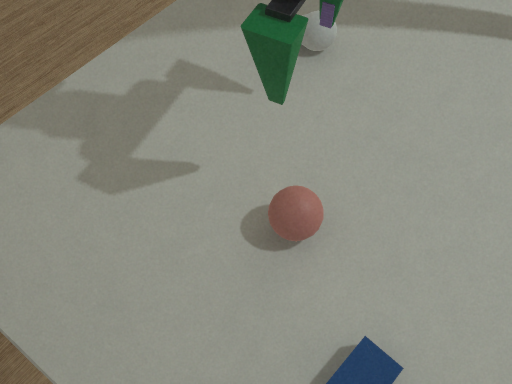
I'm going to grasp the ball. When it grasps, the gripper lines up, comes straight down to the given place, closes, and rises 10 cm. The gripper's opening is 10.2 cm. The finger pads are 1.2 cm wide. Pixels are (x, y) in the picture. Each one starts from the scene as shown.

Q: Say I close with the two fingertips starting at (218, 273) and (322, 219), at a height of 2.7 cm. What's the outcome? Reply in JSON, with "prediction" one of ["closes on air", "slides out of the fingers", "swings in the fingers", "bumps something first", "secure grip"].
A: {"prediction": "bumps something first"}

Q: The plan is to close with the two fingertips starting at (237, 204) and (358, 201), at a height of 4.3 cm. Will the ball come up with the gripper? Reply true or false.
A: false

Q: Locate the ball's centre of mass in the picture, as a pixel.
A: (295, 213)

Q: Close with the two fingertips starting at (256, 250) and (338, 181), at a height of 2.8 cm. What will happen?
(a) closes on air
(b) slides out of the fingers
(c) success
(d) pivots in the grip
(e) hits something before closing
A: c

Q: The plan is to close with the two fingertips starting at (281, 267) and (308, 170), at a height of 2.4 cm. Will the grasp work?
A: Yes.

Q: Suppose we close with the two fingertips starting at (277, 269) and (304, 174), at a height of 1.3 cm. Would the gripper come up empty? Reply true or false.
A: false

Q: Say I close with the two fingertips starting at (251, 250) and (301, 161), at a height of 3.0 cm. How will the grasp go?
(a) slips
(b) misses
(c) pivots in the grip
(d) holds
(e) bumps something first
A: a

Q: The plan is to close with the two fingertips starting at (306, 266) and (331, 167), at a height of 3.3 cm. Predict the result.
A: It slips out as the fingers close.

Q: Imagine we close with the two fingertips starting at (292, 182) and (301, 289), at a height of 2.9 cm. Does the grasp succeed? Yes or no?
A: Yes

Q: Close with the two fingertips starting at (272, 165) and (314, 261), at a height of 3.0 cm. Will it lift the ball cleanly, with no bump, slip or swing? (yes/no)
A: yes
